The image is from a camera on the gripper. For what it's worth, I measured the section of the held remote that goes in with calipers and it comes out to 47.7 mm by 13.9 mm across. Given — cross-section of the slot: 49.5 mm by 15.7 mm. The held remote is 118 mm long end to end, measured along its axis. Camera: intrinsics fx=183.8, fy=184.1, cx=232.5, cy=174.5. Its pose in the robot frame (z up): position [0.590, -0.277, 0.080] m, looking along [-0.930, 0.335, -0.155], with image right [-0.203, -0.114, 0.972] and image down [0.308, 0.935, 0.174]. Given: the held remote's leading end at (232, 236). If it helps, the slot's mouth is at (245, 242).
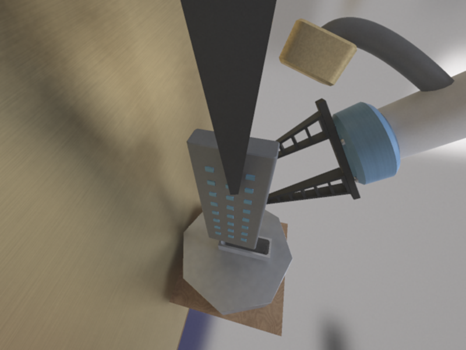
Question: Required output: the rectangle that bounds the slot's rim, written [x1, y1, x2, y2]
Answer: [220, 229, 270, 255]
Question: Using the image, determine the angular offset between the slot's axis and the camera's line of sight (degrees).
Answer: 19
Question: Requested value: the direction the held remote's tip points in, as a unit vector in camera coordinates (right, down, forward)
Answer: [0.00, 0.67, 0.74]
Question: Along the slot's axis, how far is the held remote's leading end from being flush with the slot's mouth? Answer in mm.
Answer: Can't tell exactly from this far: roughly 2 to 23 mm. A closer look would settle it.
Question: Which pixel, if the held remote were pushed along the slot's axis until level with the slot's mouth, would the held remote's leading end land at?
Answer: (232, 240)
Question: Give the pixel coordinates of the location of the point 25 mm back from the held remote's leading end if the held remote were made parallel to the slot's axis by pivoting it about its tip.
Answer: (232, 226)
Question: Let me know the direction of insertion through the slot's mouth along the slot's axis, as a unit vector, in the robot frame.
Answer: [-0.53, 0.85, 0.00]
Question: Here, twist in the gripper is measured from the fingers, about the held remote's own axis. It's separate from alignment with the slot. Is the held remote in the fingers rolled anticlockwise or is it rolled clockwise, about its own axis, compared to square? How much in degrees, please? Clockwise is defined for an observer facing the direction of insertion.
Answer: 16 degrees clockwise
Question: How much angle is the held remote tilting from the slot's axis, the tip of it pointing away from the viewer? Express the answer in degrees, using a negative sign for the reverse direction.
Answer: -3
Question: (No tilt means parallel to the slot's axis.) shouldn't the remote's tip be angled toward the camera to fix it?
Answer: no
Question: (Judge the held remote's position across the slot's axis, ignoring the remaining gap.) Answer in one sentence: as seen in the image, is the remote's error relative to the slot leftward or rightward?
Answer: Its error is leftward.
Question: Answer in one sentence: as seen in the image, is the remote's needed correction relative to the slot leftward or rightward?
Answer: Its needed correction is rightward.
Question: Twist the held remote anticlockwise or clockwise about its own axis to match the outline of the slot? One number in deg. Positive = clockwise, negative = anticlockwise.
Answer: -1
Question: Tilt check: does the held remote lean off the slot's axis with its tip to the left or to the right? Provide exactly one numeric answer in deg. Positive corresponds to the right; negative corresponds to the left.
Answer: 0
